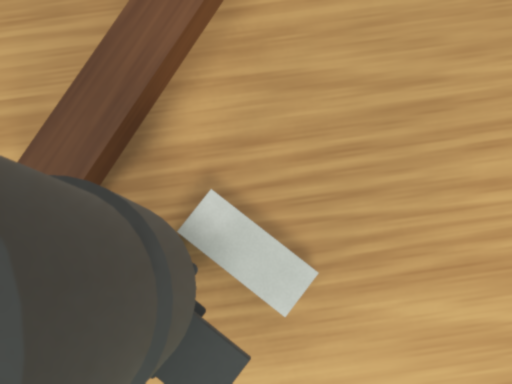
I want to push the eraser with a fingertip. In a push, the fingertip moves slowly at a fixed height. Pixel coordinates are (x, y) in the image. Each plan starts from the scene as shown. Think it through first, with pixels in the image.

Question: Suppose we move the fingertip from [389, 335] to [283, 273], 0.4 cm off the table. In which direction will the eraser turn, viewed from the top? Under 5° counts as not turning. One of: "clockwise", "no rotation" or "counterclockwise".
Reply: Center of mass: [247, 252]
The line of the push goes through the center of mass.
That leaves almost no lever to turn it.
Answer: no rotation

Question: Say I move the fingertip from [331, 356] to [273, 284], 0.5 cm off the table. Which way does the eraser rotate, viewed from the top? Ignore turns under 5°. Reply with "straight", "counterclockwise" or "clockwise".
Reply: Center of mass: [247, 252]
The line of the push goes through the center of mass.
That leaves almost no lever to turn it.
Answer: straight

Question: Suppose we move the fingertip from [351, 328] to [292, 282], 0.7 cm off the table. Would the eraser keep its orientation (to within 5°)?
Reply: Center of mass: [247, 252]
Looking along the push, its line passes 0.2 cm right of the center of mass.
That leaves almost no lever to turn it.
Answer: Yes.

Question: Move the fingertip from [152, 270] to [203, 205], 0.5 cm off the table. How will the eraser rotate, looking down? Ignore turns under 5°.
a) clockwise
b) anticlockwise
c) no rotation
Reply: Center of mass: [247, 252]
Looking along the push, its line passes 2.7 cm left of the center of mass.
Pushing on the left turns it clockwise.
Answer: a

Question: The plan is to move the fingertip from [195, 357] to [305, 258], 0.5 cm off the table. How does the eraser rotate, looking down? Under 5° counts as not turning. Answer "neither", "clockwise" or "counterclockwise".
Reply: Center of mass: [247, 252]
Looking along the push, its line passes 1.8 cm right of the center of mass.
Pushing on the right turns it counterclockwise.
Answer: counterclockwise

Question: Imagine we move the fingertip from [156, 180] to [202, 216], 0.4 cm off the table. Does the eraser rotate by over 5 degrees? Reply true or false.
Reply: Center of mass: [247, 252]
The line of the push goes through the center of mass.
That leaves almost no lever to turn it.
Answer: false

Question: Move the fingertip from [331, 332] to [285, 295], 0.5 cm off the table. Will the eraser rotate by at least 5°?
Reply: Center of mass: [247, 252]
Looking along the push, its line passes 0.4 cm left of the center of mass.
That leaves almost no lever to turn it.
Answer: No
